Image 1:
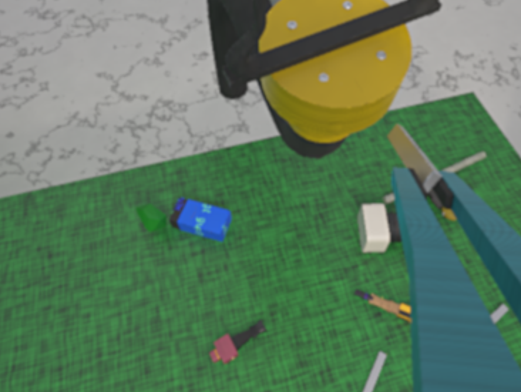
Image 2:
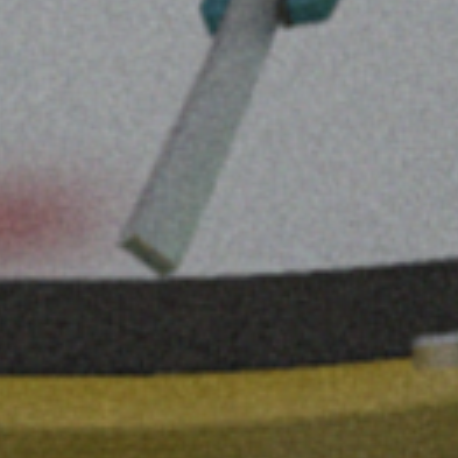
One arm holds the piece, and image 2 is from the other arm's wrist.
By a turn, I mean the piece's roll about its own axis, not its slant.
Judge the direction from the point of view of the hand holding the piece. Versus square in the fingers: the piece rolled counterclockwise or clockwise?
clockwise

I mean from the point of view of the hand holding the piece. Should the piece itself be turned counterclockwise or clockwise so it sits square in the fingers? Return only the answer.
counterclockwise

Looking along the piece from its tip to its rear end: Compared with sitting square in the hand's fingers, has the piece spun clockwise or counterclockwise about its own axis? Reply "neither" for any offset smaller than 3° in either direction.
counterclockwise
